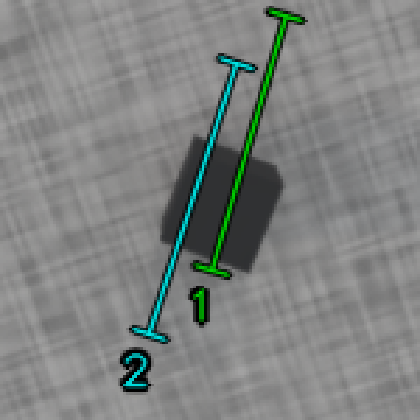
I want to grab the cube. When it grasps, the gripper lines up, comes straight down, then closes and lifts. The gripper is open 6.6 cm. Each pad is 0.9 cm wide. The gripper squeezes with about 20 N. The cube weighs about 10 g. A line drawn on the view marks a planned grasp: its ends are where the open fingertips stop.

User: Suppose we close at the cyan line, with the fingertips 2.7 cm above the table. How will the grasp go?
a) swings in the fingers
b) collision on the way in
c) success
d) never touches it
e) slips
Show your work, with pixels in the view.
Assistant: Open fingertips: [149, 334] and [236, 63]
Way in: clear.
Between the pads: nothing. They close 0.4 cm short of it.
Answer: d
